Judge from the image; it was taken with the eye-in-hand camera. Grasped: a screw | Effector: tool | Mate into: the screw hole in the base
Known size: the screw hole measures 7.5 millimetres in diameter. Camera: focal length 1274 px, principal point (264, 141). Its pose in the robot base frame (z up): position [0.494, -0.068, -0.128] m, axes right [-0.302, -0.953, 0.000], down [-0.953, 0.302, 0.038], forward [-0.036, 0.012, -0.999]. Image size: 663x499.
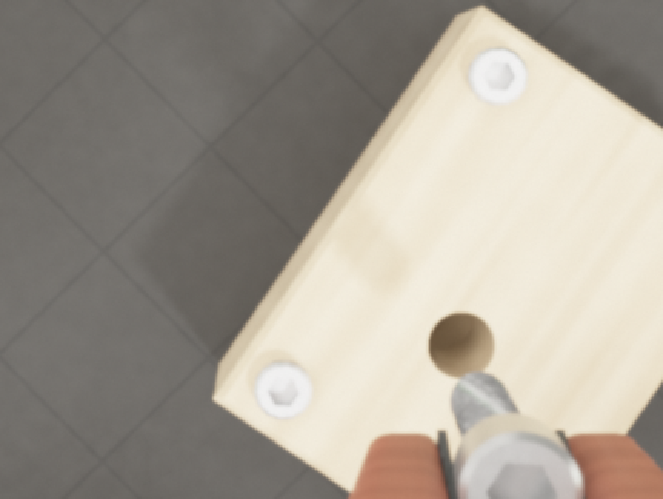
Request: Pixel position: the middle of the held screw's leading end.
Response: (479, 400)
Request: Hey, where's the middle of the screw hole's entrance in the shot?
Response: (461, 345)
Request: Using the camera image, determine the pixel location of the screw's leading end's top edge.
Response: (479, 370)
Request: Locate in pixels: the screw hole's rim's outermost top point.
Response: (461, 311)
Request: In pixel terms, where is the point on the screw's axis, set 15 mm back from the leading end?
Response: (498, 442)
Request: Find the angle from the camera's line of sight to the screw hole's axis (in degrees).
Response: 14
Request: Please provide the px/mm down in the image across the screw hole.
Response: 9.1
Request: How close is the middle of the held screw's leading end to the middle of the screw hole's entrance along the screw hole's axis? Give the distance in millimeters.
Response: Can't tell exactly when looking along the axis: roughly 12 to 27 mm. A look from the side would settle it.
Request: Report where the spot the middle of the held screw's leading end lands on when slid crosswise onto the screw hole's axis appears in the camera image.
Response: (484, 375)
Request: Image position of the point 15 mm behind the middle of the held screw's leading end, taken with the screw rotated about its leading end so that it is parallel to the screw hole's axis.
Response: (508, 442)
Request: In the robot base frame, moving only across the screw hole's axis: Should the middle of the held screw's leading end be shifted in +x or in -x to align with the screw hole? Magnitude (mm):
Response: 2.2 mm +x
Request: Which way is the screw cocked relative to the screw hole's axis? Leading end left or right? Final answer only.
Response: Right
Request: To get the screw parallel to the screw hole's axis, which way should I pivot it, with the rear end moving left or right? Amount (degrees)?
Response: 3° right
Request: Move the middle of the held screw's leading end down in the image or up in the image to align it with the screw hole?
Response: Up
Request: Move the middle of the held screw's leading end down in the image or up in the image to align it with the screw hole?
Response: Up
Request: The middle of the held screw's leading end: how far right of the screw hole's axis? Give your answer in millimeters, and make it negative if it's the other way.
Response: -0.5
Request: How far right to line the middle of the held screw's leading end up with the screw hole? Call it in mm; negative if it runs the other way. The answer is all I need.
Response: 0.5
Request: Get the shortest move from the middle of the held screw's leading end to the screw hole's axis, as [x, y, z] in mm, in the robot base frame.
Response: [2.2, -1.2, 0.0]
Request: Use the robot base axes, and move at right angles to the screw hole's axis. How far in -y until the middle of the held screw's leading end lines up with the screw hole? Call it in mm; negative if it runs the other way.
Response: 1.2
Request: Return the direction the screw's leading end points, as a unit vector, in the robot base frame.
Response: [-0.02, -0.06, -1.00]
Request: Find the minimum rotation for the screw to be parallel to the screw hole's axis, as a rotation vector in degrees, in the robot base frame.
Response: [3, -1, 0]
